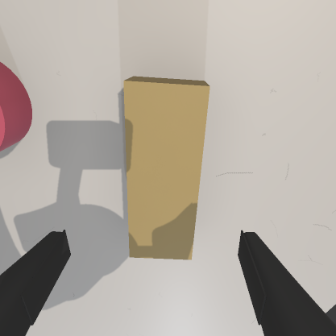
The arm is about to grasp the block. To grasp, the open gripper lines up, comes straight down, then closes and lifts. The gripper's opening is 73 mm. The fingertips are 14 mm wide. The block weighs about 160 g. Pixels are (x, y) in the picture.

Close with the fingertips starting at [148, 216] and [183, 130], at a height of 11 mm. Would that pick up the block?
No
